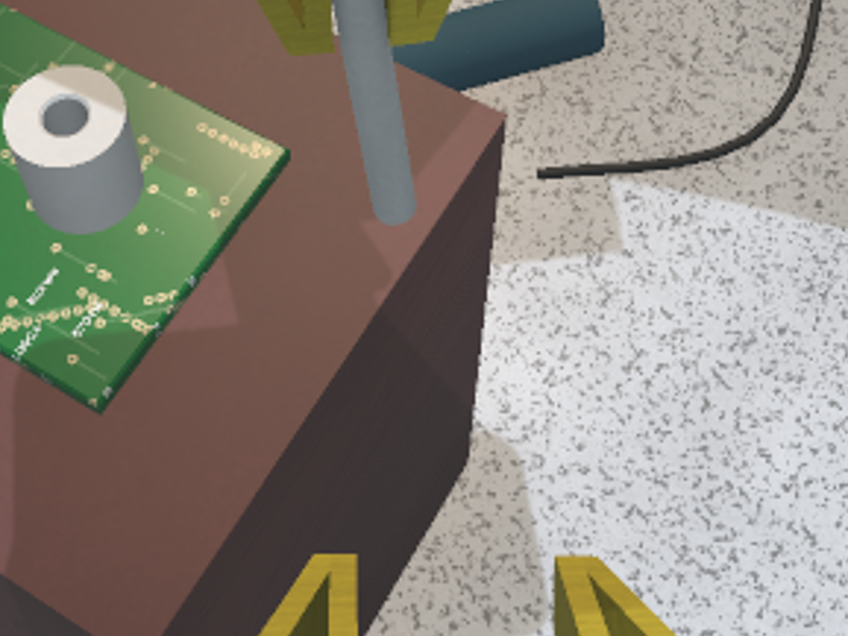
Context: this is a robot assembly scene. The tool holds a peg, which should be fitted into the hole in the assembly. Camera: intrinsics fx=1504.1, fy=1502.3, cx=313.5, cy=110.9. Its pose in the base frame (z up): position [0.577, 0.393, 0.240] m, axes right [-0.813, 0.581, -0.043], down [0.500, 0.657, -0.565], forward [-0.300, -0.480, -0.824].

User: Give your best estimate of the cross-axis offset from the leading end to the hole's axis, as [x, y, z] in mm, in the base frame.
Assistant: [18.1, -35.1, 0.0]

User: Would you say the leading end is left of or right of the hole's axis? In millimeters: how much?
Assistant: right, 31 mm

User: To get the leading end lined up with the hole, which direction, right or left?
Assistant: left

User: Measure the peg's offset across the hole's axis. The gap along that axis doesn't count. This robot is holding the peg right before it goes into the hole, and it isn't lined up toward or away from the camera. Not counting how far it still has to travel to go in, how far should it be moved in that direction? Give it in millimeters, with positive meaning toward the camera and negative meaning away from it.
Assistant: -24 mm

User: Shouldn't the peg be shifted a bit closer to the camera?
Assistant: No

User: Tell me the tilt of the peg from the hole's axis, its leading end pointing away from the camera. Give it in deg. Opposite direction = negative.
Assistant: -5

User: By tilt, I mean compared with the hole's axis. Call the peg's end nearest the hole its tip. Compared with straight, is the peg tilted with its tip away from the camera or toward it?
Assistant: It's tilted with its tip toward the camera.

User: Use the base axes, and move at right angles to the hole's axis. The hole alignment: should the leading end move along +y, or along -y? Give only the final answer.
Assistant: -y

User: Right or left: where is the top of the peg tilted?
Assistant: left

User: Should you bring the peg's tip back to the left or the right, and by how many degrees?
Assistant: The left, 5°
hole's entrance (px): (64, 115)
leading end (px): (395, 208)
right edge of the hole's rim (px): (87, 111)
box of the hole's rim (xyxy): [41, 96, 87, 134]
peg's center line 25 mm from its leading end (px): (364, 37)
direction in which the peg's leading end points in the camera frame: [0.14, 0.62, 0.78]
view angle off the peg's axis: 35 degrees
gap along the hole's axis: 9 mm
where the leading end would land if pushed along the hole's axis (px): (395, 255)
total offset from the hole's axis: 39 mm
